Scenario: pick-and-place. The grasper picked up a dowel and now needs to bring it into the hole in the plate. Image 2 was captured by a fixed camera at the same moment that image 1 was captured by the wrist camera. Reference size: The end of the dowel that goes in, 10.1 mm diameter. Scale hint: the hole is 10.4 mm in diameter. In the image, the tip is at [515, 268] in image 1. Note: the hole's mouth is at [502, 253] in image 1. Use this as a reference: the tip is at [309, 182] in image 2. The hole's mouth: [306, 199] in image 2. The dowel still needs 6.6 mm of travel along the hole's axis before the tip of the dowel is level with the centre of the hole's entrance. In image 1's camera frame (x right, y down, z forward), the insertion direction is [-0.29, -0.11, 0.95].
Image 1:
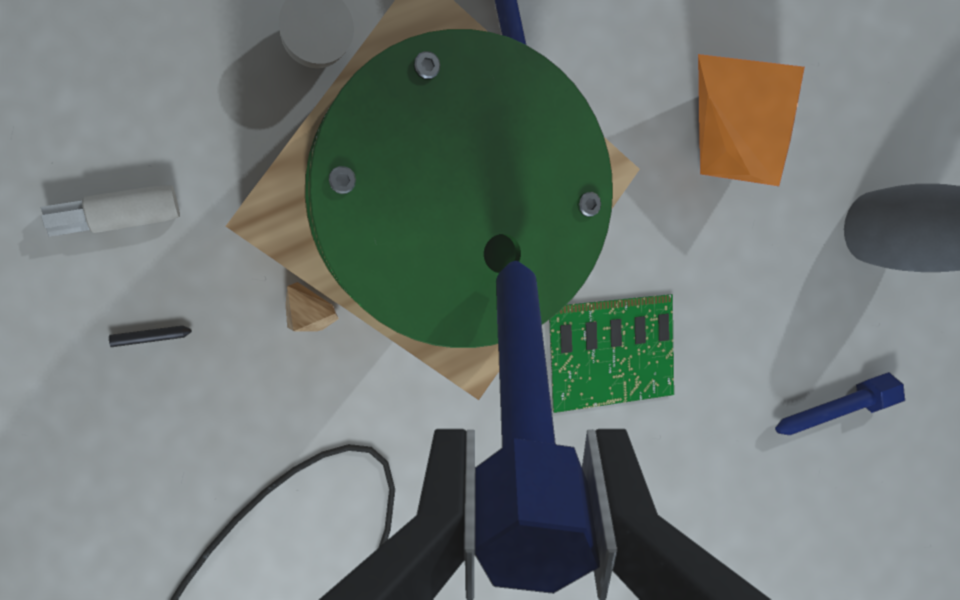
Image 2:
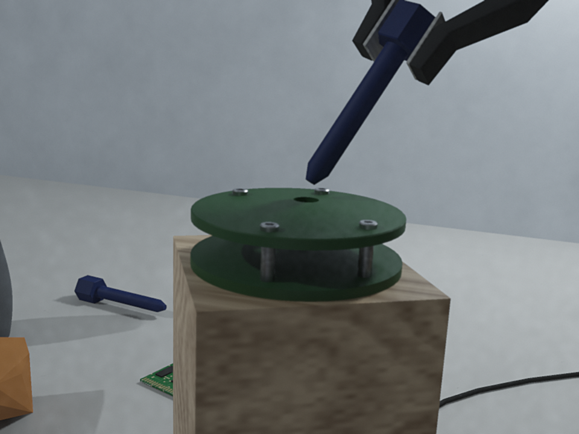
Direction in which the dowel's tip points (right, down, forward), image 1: [0.00, -0.60, 0.80]

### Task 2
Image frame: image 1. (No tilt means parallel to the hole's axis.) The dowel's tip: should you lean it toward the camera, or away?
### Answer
toward

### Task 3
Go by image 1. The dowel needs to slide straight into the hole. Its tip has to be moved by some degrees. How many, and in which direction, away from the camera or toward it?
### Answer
11 degrees, toward the camera.
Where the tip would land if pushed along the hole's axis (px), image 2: [309, 198]

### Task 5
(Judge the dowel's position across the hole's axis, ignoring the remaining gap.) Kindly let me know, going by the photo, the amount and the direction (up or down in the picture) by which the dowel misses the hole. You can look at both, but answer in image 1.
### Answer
Down, 3.1 mm

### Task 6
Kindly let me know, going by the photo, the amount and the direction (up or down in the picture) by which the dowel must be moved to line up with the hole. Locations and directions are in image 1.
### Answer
Up, 3.1 mm
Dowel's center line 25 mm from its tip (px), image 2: [343, 130]

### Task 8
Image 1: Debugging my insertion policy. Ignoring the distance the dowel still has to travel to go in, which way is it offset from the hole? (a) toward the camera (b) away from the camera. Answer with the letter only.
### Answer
b

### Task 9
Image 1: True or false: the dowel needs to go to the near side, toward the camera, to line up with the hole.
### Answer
True

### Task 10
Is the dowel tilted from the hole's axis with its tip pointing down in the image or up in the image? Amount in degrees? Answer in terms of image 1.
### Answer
33° up
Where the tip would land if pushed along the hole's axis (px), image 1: [506, 266]
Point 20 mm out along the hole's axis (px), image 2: [308, 150]
